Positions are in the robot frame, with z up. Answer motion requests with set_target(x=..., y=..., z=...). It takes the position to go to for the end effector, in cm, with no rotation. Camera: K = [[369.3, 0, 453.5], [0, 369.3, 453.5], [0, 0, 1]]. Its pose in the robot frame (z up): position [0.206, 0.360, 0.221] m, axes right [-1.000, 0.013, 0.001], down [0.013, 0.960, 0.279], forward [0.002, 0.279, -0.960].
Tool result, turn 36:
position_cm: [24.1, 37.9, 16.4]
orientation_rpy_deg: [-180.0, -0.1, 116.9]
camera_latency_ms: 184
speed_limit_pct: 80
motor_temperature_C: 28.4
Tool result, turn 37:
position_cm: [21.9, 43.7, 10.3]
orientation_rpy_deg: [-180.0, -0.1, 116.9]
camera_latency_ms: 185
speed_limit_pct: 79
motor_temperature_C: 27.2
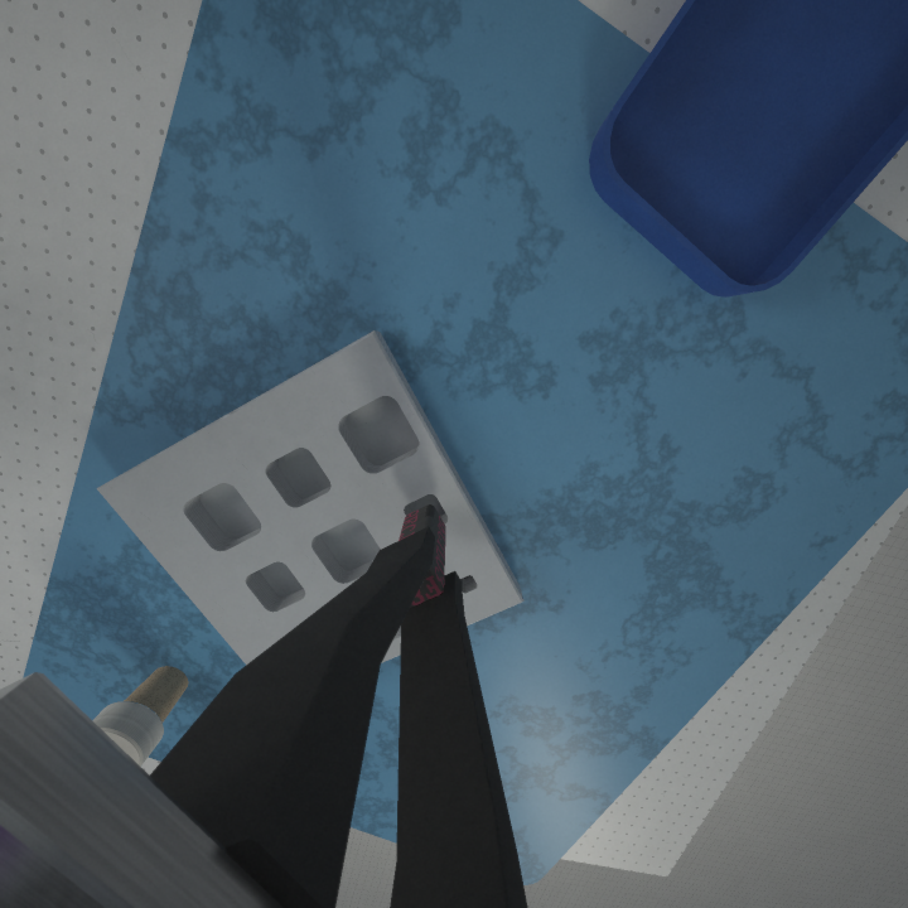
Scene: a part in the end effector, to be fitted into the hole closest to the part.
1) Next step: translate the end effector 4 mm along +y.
set_target(x=21.9, y=44.1, z=10.3)
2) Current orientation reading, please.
[-180.0, -0.1, 116.9]
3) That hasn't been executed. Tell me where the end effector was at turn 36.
[24.1, 37.9, 16.4]
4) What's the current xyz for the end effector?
[21.9, 43.7, 10.3]
